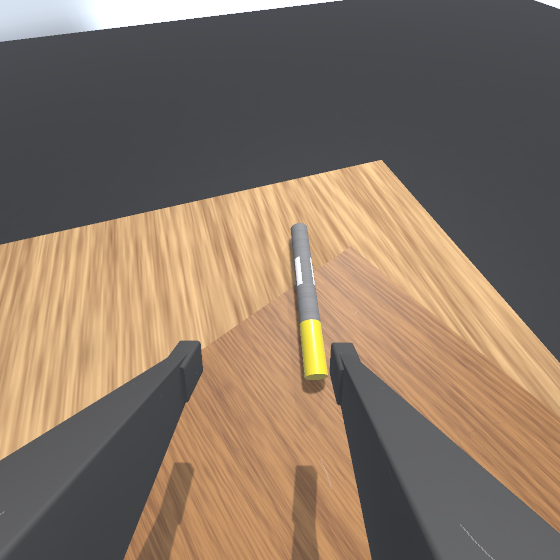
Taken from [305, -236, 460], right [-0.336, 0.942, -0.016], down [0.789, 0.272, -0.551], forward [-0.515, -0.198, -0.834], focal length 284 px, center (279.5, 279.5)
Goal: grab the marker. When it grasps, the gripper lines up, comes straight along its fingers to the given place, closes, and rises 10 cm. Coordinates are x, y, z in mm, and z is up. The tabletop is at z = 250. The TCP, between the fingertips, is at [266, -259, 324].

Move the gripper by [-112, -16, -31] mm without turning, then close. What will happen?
The fingers miss it, and close on air.
